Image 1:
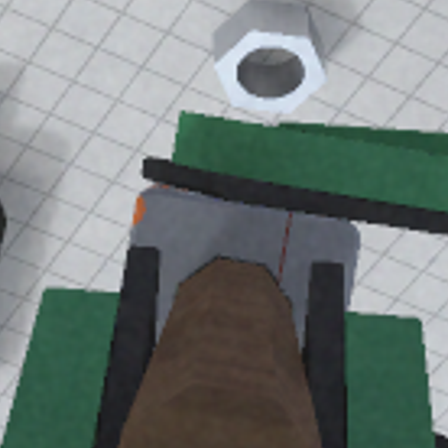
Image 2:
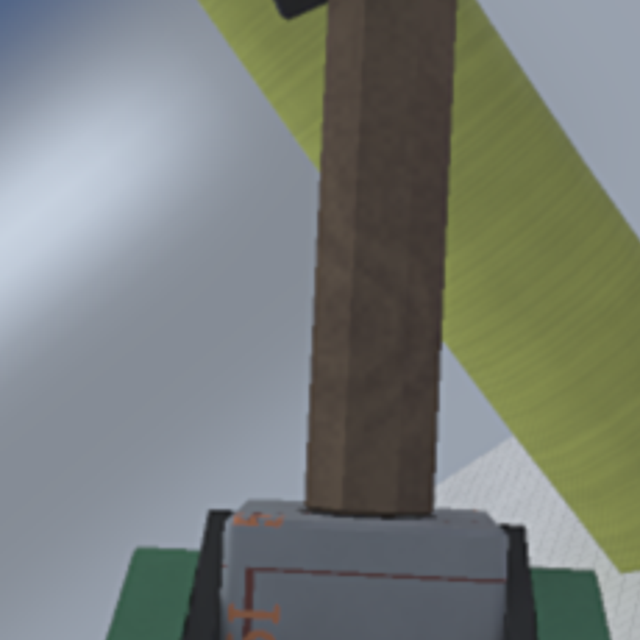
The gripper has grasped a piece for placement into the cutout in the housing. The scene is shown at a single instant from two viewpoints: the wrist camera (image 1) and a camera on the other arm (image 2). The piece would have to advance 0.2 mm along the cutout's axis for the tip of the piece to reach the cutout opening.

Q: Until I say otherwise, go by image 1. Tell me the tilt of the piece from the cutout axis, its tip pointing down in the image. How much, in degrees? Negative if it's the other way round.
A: 0
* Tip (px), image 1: (231, 317)
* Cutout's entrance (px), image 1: (231, 318)
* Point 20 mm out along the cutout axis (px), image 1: (228, 348)
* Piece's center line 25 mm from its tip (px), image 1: (228, 356)
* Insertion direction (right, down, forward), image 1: [0.04, 0.03, 1.00]
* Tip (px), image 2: (368, 511)
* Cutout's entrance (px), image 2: (366, 513)
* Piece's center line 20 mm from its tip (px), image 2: (383, 189)
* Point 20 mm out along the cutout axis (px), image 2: (381, 191)
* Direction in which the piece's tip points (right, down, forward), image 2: [-0.05, 1.00, -0.04]
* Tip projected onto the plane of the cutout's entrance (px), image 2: (368, 513)
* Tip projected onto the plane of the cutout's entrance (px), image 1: (231, 316)
